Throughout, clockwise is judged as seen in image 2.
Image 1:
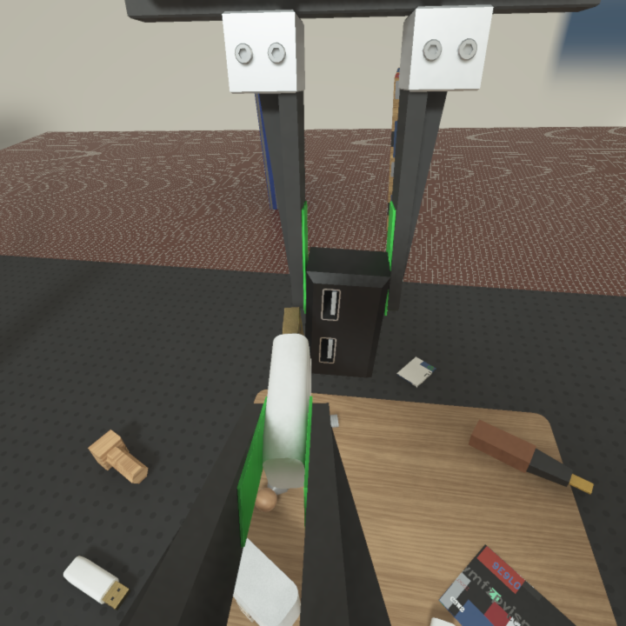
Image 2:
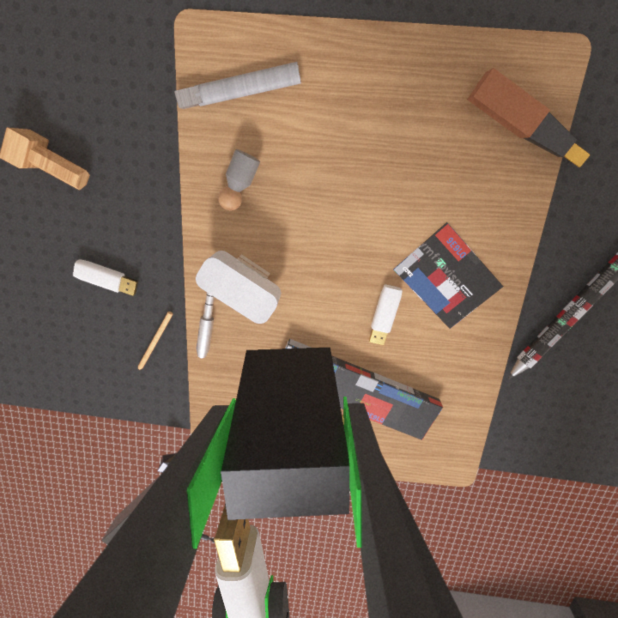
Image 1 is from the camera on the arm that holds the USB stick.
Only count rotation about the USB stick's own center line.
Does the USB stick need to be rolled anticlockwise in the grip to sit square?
yes

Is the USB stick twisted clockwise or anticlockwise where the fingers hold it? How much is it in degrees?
4° clockwise

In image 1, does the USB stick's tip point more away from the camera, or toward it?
away
